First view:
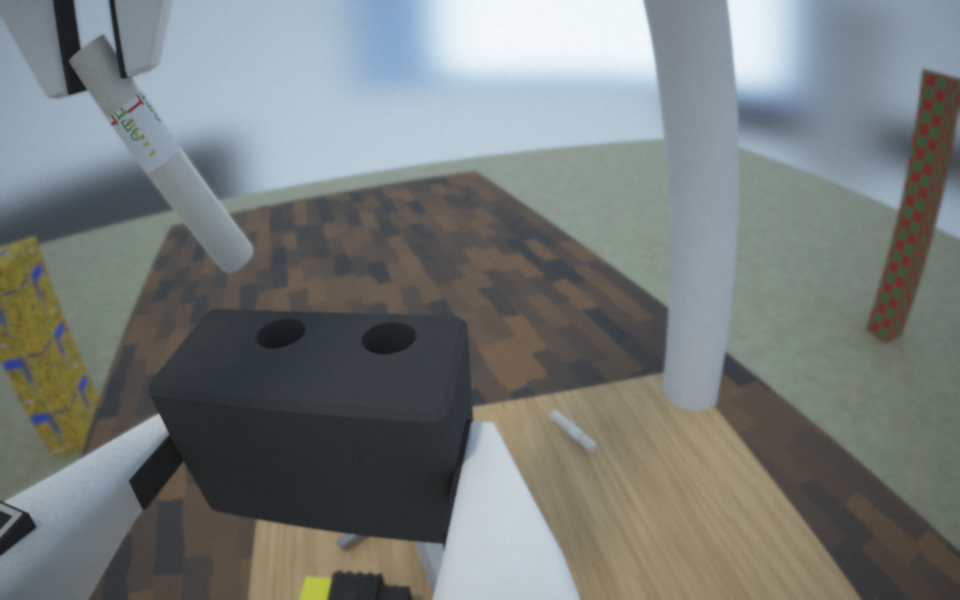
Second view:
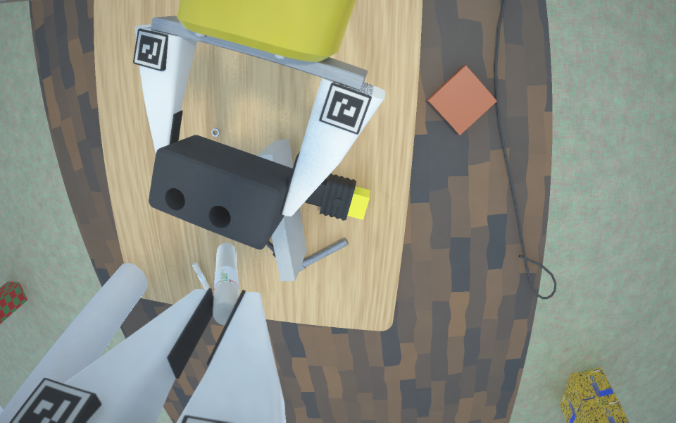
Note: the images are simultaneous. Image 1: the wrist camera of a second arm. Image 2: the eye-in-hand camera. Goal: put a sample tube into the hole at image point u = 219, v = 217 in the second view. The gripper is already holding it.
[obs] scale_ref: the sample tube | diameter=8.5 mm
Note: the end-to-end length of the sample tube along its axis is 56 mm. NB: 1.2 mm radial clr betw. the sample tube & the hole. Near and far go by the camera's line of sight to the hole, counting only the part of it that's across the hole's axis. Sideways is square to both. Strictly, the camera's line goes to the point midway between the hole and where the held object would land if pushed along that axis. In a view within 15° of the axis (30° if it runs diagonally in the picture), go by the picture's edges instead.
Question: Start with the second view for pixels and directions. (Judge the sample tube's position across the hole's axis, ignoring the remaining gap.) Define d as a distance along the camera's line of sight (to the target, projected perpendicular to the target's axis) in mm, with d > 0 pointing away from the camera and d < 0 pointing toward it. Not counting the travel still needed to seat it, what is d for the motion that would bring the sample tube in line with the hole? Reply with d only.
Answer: -2
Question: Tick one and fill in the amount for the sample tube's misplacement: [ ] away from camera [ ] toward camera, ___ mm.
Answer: Away from camera, 2 mm
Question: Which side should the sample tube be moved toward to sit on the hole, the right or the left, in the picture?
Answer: left
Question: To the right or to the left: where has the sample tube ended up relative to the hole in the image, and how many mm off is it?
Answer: To the right, 13 mm
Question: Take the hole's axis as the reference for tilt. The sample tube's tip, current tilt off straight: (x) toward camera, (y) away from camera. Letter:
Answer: y
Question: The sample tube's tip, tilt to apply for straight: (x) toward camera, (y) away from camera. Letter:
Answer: x
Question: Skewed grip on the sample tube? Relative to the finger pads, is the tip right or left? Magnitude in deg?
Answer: left, 21°
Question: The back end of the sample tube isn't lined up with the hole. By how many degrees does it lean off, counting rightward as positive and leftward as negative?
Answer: +11°
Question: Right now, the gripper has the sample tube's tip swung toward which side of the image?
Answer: Left
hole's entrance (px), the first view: (280, 332)
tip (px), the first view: (239, 260)
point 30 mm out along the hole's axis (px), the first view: (247, 199)
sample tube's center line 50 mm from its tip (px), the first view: (102, 72)
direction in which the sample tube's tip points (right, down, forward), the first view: [0.37, 0.68, 0.63]
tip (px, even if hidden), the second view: (226, 251)
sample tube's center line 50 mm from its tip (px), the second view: (226, 304)
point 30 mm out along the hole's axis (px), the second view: (191, 244)
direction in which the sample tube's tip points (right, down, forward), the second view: [-0.26, -0.23, 0.94]
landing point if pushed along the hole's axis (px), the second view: (236, 239)
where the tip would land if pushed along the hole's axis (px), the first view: (253, 311)
